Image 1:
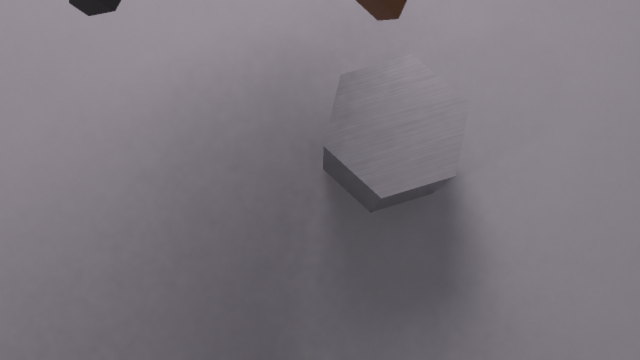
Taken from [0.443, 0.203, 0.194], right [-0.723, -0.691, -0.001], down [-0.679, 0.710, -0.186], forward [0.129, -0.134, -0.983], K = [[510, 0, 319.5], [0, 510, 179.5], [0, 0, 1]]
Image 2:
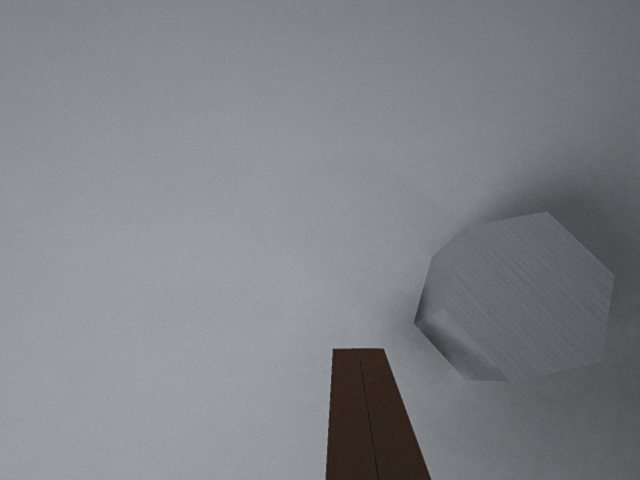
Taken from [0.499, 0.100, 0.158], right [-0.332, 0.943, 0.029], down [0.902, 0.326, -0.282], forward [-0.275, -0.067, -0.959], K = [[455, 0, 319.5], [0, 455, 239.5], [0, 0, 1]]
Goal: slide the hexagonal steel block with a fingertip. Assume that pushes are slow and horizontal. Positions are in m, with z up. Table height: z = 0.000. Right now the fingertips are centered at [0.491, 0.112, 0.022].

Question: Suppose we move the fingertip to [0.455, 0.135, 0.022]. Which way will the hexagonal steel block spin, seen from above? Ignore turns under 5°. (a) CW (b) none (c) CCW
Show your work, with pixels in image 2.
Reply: The push goes from [356, 358] to [461, 271].
In image 2, it goes mostly right.
The center of mass is at [503, 301]. Projected to the push's height, it's at [508, 299].
The push's line passes above the center of mass.
Pushing right, above the center of mass, turns it clockwise.
Answer: a

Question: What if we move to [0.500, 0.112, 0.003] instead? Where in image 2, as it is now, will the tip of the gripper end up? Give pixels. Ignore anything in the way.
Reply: [341, 389]

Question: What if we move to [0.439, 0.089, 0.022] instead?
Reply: [338, 178]

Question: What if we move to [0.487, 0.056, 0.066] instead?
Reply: [127, 241]
